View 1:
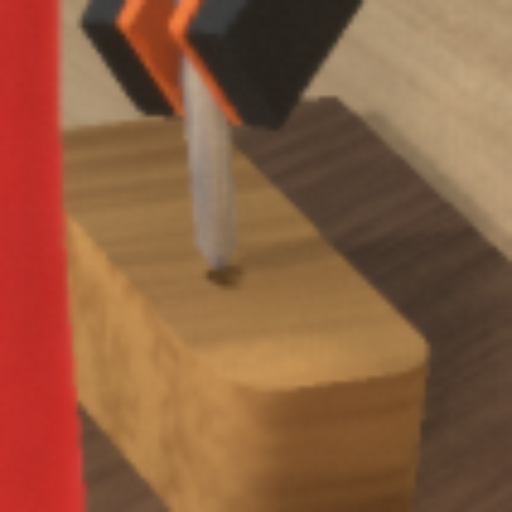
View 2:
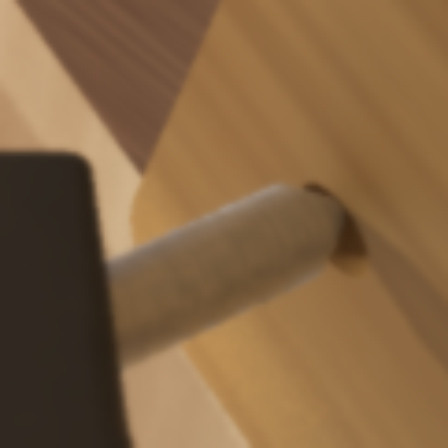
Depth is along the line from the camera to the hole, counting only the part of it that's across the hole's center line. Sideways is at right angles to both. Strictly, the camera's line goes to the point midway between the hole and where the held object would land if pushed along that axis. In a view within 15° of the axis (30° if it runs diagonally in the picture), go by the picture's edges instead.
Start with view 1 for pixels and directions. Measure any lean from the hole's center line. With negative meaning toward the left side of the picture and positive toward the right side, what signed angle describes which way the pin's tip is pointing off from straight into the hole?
+9.4°
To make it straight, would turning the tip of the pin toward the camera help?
No
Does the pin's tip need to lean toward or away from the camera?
It needs to lean away from the camera.
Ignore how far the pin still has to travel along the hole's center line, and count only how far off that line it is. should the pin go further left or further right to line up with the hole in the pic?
further right
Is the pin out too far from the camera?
Yes
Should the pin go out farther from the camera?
No
